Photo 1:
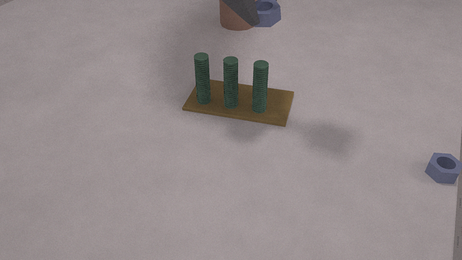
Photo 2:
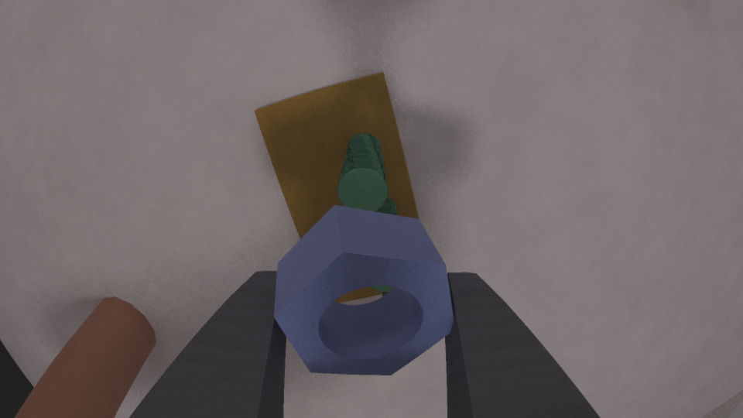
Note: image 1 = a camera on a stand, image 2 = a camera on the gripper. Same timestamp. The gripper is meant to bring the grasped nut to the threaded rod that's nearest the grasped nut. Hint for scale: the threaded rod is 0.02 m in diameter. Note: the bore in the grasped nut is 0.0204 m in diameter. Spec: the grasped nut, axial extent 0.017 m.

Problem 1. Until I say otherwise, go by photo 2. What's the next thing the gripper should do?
Tilt the grasped nut's tail end 9.7° left and 4.0° towards the camera, pivoting on its leading end. Shift the grasped nut 2.7 mm away from the camera. Then guide it straight on.
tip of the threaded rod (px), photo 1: [261, 63]
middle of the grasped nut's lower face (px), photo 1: [265, 19]
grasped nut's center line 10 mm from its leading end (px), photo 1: [264, 11]
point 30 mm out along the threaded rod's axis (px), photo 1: [262, 41]
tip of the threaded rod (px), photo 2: [362, 192]
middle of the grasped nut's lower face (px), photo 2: [358, 272]
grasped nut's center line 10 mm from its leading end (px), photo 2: [365, 301]
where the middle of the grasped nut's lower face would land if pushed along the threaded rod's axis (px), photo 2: [362, 185]
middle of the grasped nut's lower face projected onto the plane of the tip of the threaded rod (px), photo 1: [263, 64]
